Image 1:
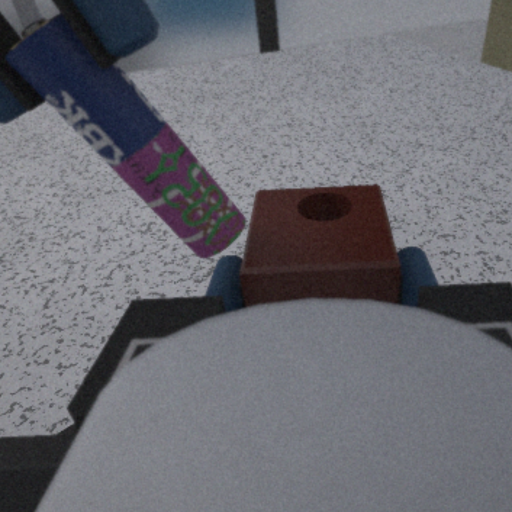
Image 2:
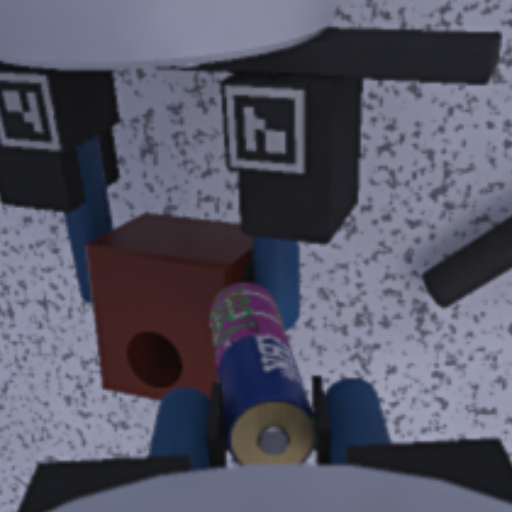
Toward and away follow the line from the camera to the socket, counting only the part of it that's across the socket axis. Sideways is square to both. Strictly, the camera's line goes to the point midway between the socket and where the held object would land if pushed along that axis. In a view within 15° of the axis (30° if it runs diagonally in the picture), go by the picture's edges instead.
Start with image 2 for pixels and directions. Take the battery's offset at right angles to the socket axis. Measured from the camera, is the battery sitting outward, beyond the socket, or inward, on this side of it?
Inward
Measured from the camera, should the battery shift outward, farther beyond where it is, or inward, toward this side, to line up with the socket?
Outward
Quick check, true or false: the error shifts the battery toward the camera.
True
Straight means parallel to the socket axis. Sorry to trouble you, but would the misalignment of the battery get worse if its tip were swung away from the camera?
Yes
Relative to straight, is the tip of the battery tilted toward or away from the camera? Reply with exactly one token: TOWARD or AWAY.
AWAY
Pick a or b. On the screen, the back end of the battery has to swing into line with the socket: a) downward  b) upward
b
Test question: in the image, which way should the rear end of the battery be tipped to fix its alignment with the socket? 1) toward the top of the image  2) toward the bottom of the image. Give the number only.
1
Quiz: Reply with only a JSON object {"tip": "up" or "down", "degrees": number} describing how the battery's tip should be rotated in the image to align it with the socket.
{"tip": "down", "degrees": 19}
